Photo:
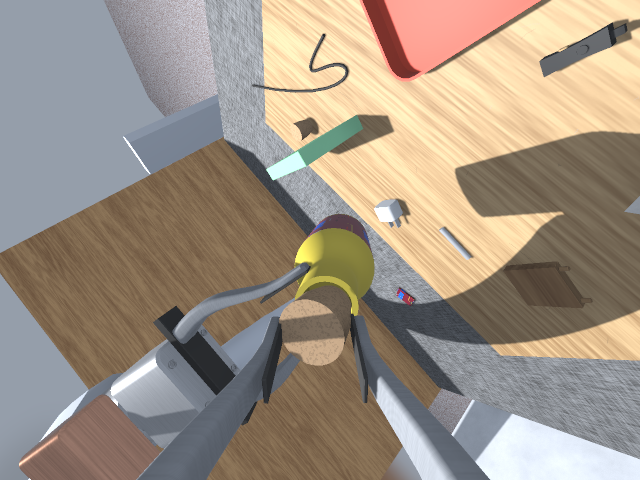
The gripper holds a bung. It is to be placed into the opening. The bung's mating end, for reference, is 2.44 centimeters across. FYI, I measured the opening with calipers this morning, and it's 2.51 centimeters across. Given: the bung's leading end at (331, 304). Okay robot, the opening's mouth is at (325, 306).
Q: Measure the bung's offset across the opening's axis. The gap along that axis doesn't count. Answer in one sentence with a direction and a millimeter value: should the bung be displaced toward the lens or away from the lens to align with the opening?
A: It should be displaced 4.1 mm away from the lens.
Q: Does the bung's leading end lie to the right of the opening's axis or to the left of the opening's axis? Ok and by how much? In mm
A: Right, 2.3 mm
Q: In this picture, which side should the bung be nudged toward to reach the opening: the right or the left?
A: It should be nudged toward the left.
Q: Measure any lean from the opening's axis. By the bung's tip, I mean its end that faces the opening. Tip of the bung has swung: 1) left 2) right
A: 2
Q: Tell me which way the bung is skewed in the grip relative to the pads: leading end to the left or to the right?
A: Right
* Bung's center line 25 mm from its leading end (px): (310, 332)
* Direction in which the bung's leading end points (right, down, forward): [0.35, -0.18, 0.92]
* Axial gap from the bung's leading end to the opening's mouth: 5.5 mm
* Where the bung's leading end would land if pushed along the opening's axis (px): (332, 299)
